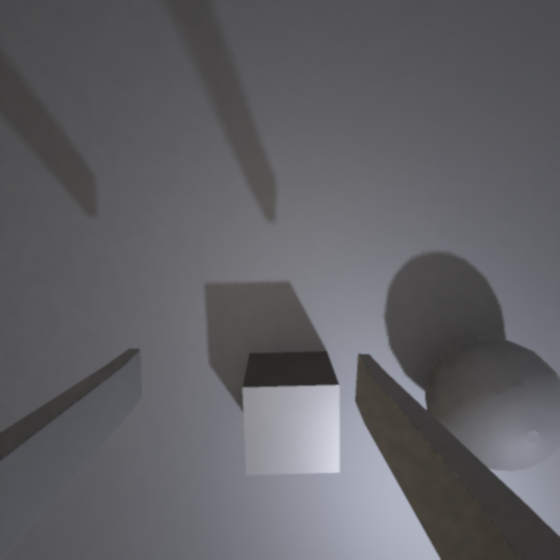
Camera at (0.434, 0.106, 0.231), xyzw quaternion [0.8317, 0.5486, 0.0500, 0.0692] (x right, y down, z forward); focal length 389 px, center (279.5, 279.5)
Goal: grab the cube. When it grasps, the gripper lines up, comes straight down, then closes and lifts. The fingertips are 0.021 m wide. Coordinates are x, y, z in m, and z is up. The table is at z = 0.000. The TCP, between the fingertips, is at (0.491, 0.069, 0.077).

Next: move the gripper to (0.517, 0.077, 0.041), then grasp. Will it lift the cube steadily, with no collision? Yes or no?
Yes

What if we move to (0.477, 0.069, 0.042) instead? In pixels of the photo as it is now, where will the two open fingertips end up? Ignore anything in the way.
(153, 319) and (333, 323)

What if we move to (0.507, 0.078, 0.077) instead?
(177, 396) and (390, 400)
